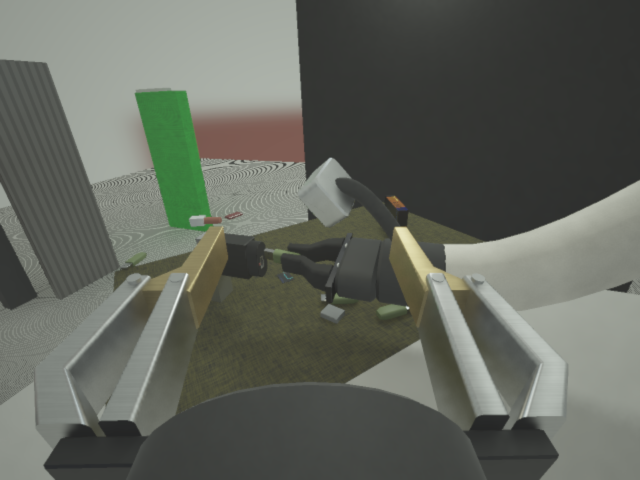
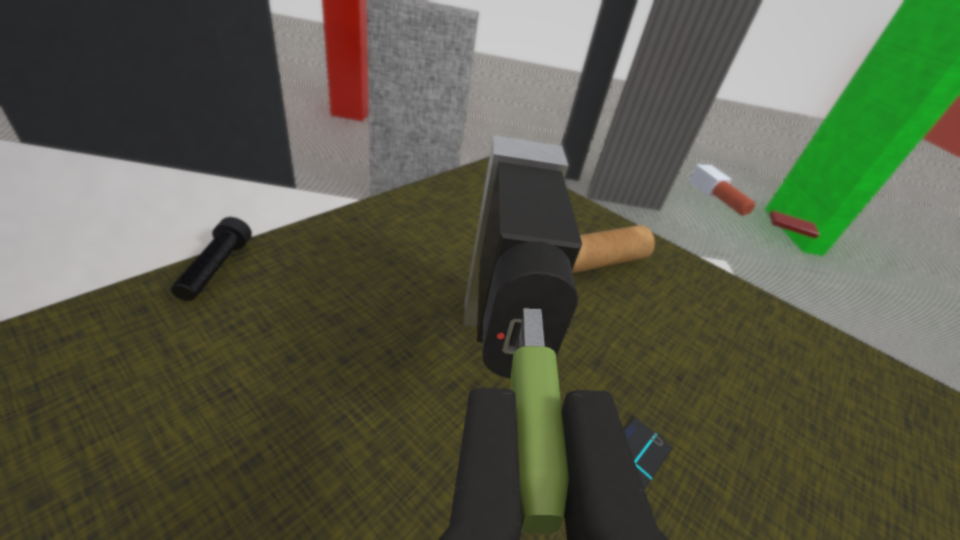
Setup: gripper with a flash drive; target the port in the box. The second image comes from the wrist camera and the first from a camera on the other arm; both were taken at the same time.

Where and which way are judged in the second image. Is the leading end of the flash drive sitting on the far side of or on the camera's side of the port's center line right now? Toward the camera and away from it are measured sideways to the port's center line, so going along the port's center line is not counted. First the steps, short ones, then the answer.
The second image: tip at [530, 323], port at [518, 337]
The first image: tip at [265, 253], port at [261, 262]
Let g be the gap along the axis, d the offset away from the second image's camera, and s the offset to the right in the second image
s ≈ 3.3 mm
In the second image it looks -3.3 mm out along the axis: 0.75 g + 0.66 d - 0.01 s = -3.3
In the first image it looks -10.0 mm across the axis (down is positive): 0.66 d - 0.75 s = -10.0
Solving: g = 5.7 mm, d = -11.4 mm
Final answer: Camera's side

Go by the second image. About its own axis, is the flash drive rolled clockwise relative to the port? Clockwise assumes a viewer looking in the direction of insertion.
No

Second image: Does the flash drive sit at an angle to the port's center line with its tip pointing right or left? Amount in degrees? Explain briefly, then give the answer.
Tip at [530, 323]
30 mm back along its center line: [536, 440]
If it were straight, that would be at [540, 434]
The difference has a component of 3.9 px left
At about 5.03 px/mm, that's 3.9 / 5.03 = 0.8 mm
Its tail end leans asin(0.8 / 30) = 2° that way, so its tip points right
Final answer: 2° right
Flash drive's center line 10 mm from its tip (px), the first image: [273, 255]
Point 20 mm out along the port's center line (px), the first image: [277, 264]
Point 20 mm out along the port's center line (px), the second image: [522, 399]
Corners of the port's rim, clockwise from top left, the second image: [514, 321], [531, 323], [522, 352], [506, 350]
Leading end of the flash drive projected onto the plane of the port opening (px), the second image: [528, 307]
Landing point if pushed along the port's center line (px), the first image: [260, 252]

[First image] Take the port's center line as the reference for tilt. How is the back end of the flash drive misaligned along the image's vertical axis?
Tilted down

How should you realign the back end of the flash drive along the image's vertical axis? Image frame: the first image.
Tilt it up
